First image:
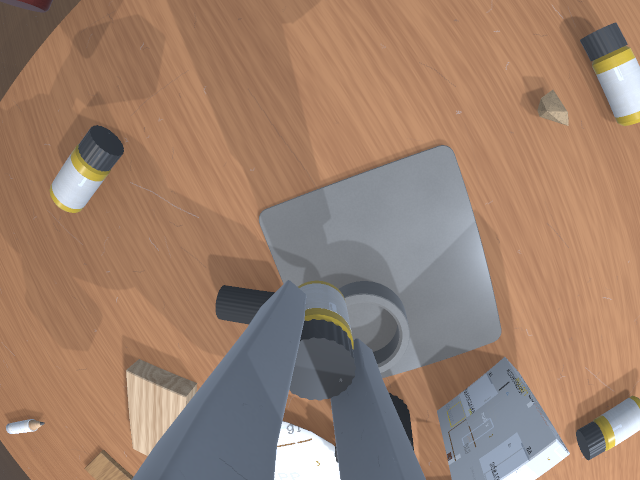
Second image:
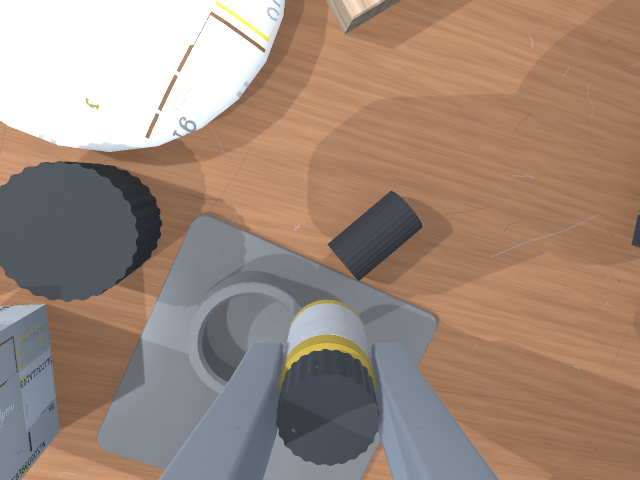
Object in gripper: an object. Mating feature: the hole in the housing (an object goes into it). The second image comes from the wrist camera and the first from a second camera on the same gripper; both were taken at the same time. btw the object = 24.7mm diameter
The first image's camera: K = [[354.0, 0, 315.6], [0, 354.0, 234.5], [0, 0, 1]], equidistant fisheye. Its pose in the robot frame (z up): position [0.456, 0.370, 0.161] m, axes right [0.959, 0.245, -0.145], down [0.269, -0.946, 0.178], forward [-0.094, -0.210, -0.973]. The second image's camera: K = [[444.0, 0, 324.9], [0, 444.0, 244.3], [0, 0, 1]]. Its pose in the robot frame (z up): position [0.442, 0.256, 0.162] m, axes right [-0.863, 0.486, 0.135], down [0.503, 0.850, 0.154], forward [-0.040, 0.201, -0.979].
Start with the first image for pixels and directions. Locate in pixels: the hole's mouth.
(363, 337)
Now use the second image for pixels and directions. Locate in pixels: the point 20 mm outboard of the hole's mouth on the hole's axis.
(249, 369)
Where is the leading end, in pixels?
(327, 333)
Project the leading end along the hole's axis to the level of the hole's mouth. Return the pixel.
(326, 330)
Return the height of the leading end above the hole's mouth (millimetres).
2.7
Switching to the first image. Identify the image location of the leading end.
(316, 306)
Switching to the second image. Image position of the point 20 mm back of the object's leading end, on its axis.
(327, 362)
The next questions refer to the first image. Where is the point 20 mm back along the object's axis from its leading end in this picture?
(316, 328)
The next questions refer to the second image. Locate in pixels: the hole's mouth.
(251, 343)
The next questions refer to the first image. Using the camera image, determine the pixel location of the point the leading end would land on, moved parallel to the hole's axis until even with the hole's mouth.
(317, 304)
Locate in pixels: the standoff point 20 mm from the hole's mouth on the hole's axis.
(362, 360)
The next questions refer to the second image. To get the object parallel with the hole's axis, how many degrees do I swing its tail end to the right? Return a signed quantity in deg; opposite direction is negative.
+8
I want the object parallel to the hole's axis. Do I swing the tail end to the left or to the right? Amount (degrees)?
8° right
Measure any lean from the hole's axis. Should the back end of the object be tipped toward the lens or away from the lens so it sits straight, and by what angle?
Toward the lens, 3°
